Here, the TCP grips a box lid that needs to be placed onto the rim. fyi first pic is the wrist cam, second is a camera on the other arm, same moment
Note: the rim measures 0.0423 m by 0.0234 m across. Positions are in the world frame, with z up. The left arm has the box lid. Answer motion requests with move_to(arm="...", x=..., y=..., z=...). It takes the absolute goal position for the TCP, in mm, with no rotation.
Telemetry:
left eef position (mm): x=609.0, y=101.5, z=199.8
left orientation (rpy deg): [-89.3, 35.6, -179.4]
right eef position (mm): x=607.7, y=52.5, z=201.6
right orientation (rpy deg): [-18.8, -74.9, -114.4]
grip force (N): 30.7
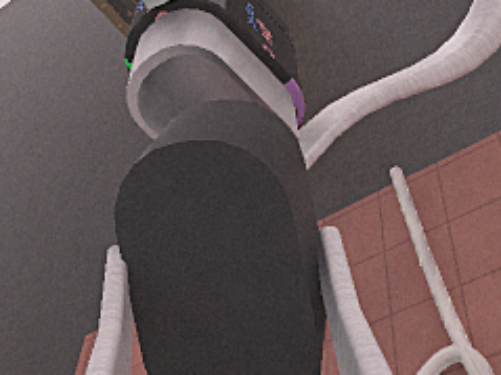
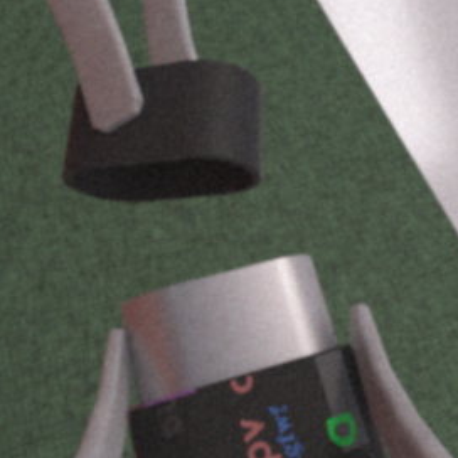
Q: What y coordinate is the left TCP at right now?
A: 101.5
